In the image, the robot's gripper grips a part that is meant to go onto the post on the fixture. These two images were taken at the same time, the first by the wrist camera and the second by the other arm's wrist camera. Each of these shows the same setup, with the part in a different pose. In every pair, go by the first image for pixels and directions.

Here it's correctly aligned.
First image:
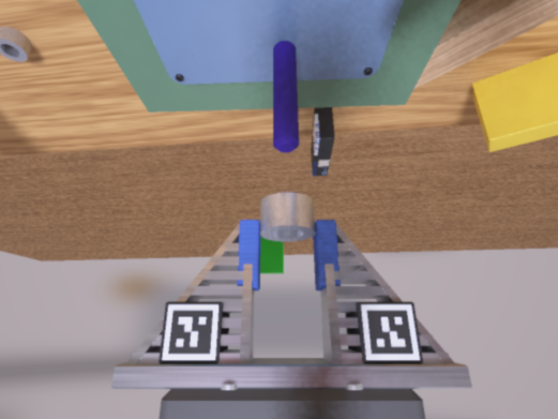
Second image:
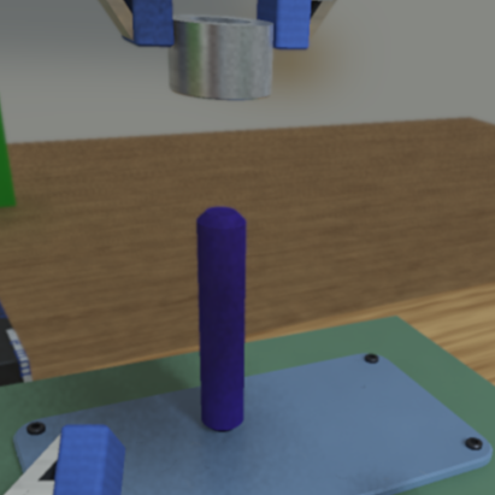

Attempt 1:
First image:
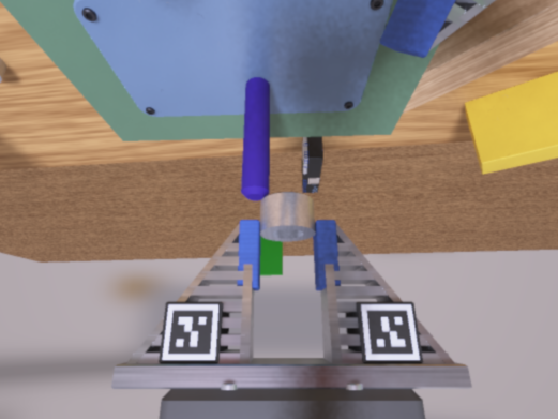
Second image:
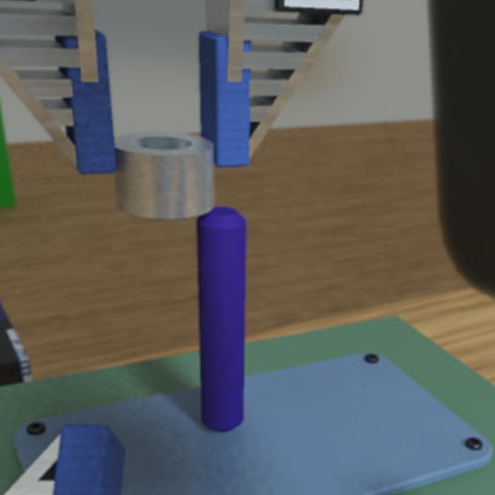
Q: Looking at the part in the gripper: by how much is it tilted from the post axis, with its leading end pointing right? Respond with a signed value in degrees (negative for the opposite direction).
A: 0
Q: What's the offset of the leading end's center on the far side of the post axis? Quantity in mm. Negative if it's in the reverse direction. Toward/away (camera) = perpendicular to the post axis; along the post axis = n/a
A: 0.4
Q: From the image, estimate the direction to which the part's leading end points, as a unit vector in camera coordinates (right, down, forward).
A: [0.00, -0.94, 0.35]
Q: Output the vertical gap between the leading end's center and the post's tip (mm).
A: 1.9 mm

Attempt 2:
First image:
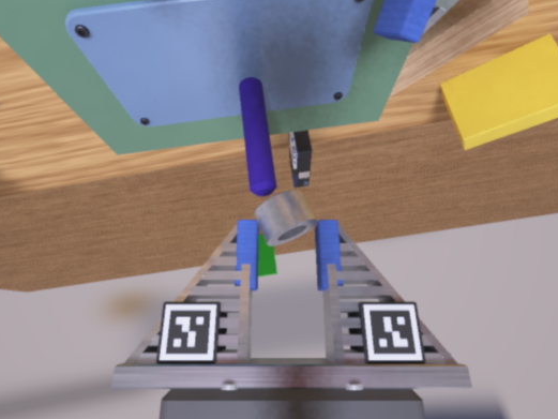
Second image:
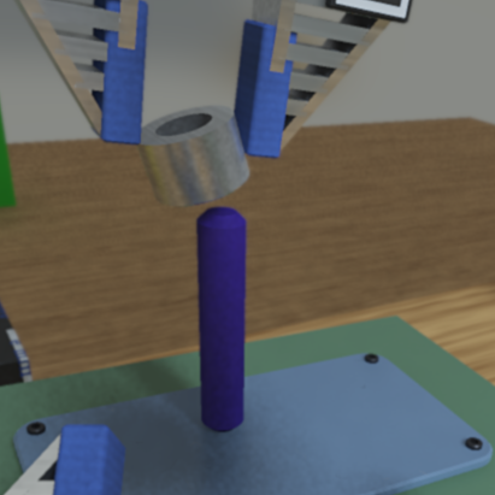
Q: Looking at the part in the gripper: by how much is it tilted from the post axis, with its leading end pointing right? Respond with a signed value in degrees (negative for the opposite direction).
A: -17
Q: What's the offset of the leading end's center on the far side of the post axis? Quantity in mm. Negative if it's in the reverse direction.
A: -2.0
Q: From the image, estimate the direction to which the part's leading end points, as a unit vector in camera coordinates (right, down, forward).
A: [-0.40, -0.86, 0.32]
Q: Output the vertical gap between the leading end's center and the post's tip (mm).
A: 6.2 mm

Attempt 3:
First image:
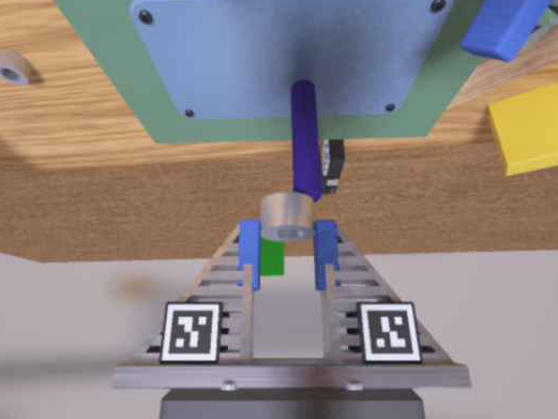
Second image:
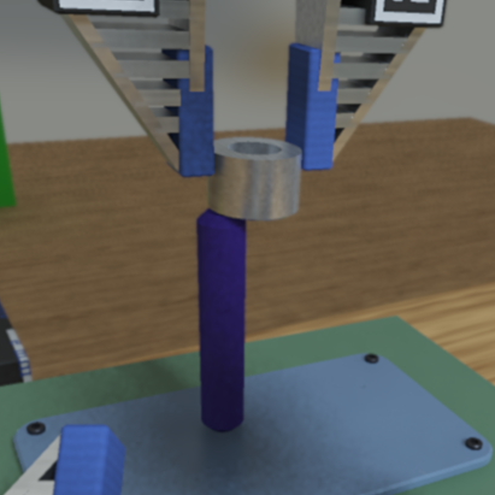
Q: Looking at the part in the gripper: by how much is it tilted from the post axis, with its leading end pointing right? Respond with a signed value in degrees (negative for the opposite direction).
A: 0
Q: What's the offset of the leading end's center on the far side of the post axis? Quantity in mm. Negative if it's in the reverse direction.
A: 0.3
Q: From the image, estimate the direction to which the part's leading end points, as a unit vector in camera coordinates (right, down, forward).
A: [0.00, -0.93, 0.36]
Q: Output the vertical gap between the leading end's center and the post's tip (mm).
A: 0.2 mm

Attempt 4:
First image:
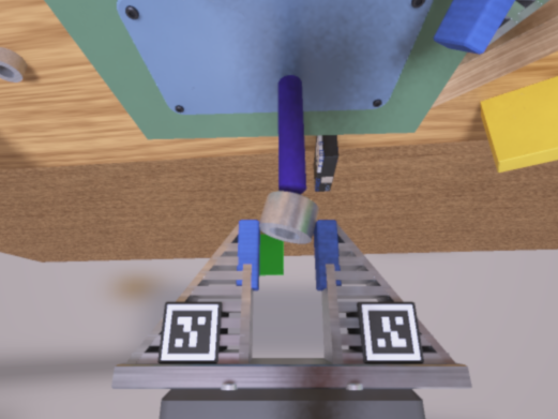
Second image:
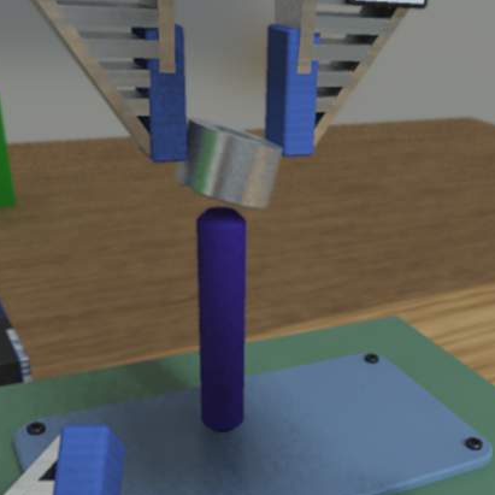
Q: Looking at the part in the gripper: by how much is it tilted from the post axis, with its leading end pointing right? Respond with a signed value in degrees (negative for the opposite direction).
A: 16
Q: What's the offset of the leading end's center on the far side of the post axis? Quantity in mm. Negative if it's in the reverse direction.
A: 0.0
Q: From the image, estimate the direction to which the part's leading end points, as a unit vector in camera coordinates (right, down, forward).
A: [0.27, -0.91, 0.32]
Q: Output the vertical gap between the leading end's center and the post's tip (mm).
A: 3.8 mm
